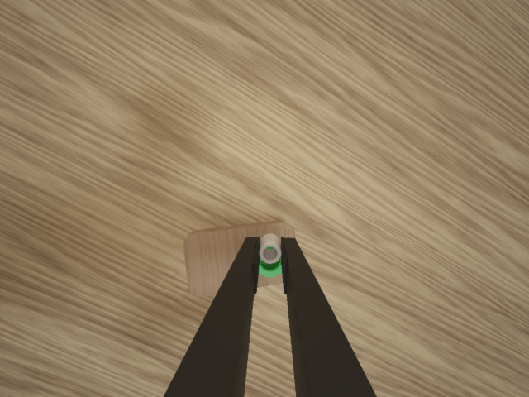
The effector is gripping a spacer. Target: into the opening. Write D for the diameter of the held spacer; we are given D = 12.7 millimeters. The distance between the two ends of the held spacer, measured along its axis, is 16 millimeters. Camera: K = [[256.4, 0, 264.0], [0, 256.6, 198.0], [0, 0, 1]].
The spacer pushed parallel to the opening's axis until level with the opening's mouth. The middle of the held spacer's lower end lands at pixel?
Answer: (269, 242)

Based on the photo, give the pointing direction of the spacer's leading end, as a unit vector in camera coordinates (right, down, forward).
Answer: [0.02, -0.20, 0.98]

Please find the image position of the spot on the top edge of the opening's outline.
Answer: (270, 249)

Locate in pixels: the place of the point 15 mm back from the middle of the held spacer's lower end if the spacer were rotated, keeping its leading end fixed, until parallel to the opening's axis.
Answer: (275, 247)

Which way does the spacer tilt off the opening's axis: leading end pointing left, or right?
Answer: right

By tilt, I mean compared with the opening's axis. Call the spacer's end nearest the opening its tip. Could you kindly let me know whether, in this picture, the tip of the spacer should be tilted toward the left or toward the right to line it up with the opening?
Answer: The tip should be tilted toward the left.

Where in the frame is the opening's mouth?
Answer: (270, 260)

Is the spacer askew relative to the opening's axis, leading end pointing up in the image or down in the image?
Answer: up

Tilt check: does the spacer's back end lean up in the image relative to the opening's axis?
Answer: no

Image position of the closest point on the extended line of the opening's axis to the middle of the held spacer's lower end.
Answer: (272, 261)

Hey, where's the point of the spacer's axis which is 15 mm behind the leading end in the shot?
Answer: (270, 253)

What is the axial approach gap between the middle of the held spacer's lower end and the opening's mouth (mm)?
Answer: 4 mm

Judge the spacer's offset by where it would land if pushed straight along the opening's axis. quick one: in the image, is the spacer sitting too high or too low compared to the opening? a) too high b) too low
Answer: a

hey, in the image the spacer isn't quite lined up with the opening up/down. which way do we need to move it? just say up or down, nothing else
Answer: down

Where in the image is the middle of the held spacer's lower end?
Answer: (270, 243)

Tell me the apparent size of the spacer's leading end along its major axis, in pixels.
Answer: 20 px

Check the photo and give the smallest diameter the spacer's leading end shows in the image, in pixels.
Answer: 19 px
